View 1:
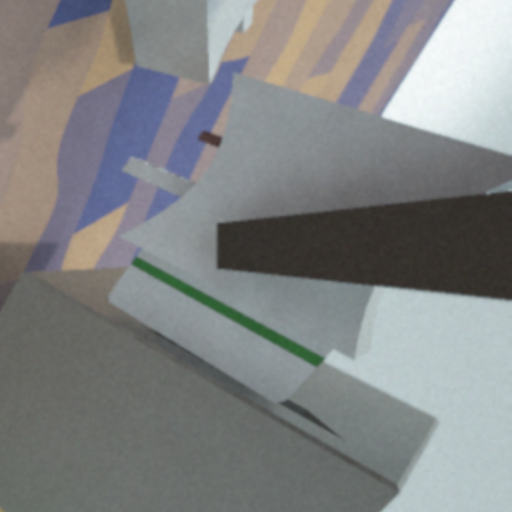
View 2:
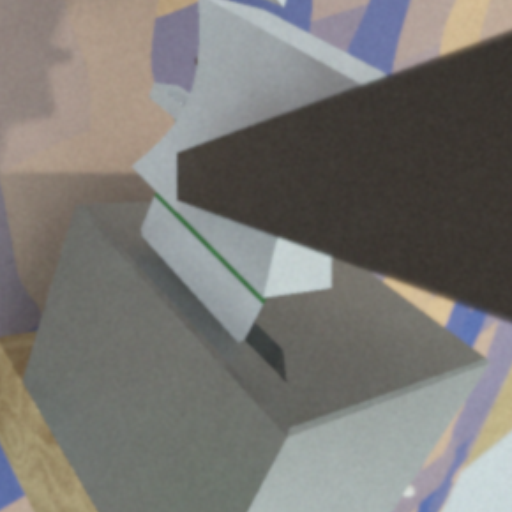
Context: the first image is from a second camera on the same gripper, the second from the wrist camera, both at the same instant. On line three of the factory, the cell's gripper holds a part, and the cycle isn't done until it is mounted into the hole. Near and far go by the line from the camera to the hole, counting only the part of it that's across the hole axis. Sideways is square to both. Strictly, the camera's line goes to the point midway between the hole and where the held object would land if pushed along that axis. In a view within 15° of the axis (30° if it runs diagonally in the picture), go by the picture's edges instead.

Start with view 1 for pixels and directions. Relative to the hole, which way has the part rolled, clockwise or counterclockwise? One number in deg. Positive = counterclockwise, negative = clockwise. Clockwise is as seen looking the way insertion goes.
0
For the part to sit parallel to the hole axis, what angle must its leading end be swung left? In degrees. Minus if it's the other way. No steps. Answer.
-3
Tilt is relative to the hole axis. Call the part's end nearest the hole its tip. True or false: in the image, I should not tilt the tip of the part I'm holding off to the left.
True
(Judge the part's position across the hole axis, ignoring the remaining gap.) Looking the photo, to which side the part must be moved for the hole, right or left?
Right
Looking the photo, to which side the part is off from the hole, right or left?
Left
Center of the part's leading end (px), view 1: (188, 347)
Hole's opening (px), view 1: (236, 375)
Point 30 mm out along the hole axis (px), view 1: (385, 184)
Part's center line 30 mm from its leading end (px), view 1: (338, 164)
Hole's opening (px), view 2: (231, 312)
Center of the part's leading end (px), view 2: (195, 283)
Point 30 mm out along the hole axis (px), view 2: (320, 112)
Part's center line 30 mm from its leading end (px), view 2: (286, 90)
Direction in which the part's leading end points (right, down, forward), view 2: [-0.33, 0.85, 0.41]
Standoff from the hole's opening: 0.6 mm
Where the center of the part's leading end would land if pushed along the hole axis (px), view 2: (194, 286)
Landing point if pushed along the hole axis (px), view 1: (186, 350)
